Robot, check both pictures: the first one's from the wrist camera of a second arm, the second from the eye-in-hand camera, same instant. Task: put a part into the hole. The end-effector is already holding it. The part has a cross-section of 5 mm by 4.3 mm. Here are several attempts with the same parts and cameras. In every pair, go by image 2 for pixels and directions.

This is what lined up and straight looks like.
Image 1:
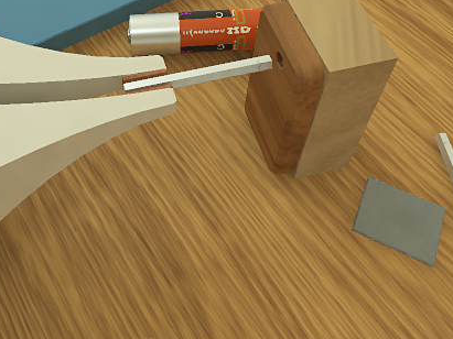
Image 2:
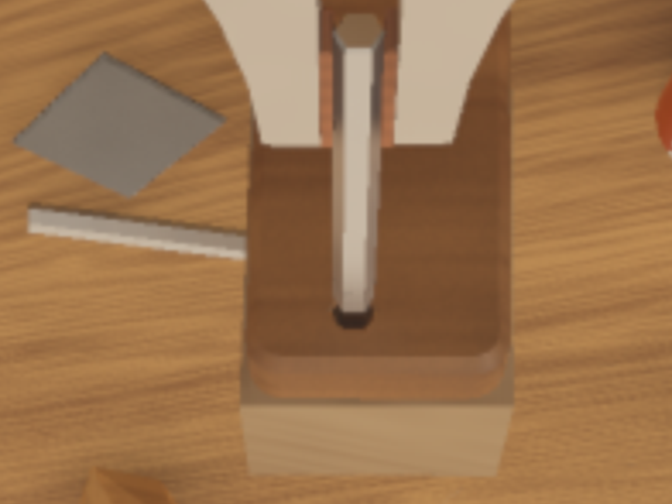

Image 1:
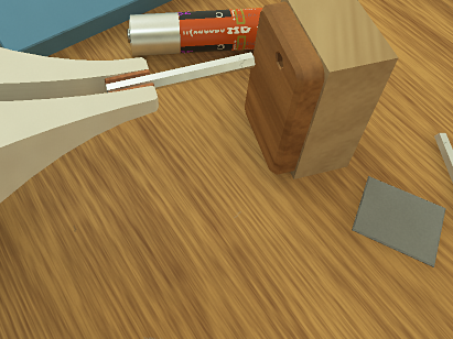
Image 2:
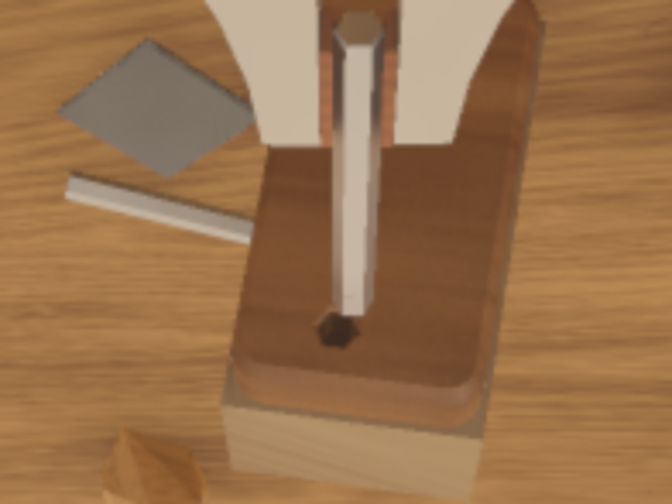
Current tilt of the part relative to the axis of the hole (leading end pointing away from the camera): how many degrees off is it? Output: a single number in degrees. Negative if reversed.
-2
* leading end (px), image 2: [352, 301]

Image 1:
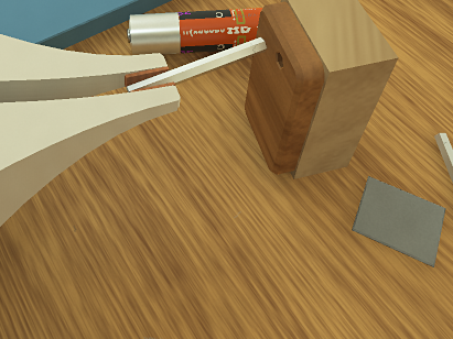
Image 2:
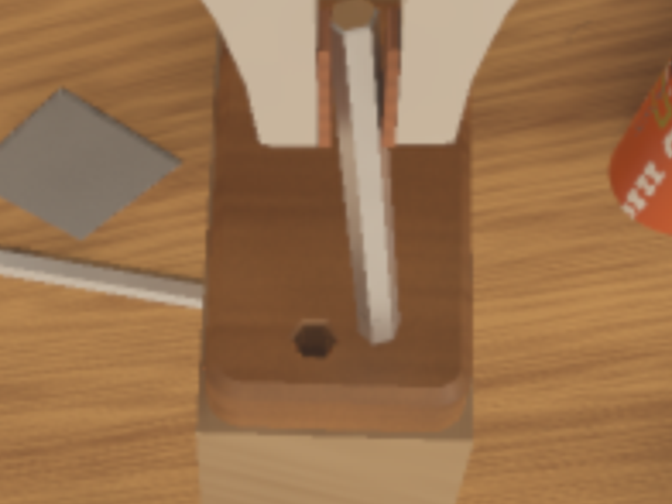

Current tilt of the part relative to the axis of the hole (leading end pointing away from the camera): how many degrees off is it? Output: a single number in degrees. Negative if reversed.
-4
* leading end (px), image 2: [379, 329]

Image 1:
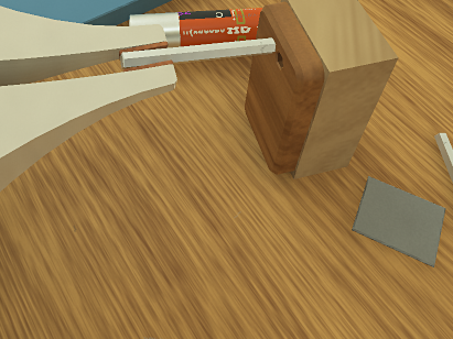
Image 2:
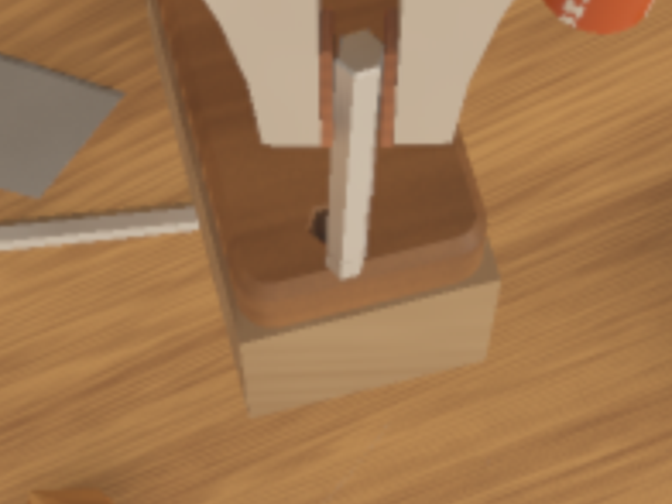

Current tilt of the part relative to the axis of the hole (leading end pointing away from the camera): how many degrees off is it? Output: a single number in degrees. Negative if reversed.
+8
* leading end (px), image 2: [345, 261]

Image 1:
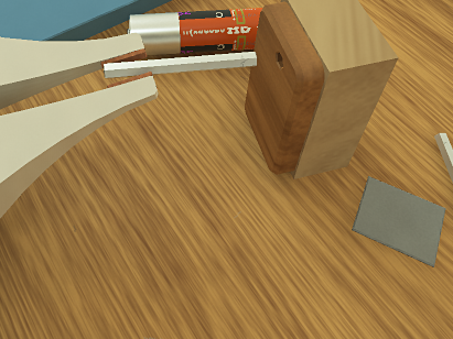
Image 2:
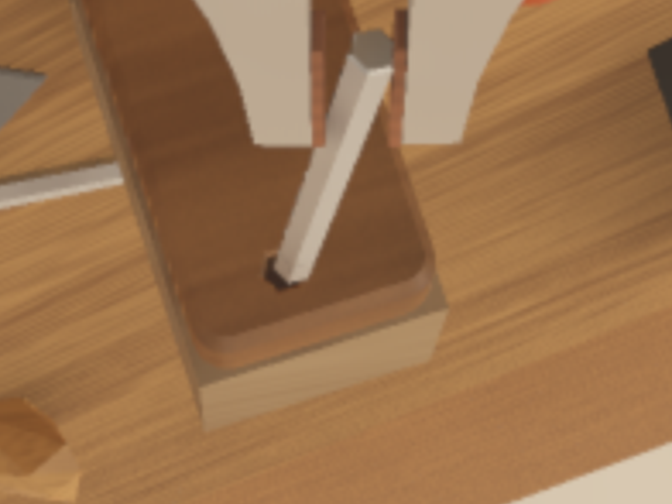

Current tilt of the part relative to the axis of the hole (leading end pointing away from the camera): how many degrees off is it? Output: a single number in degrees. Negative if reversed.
-3
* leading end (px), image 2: [292, 265]

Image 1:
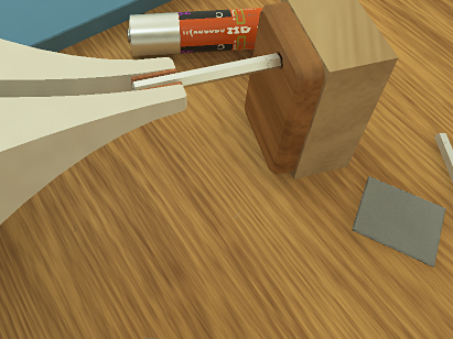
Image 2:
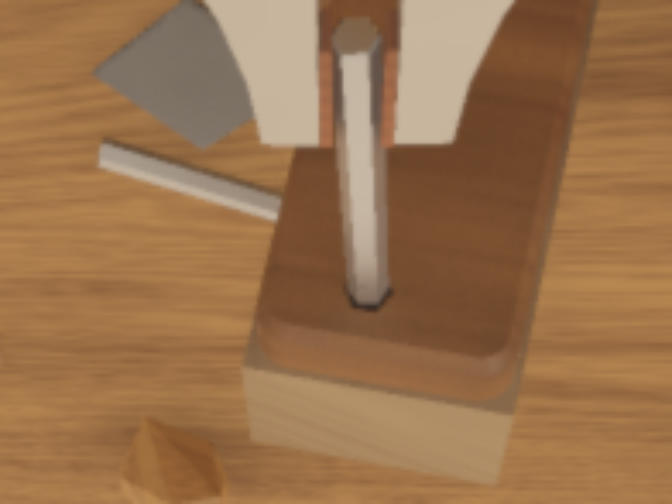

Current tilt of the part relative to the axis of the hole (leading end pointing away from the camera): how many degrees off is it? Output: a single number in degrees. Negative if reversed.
+2
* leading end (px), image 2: [368, 288]
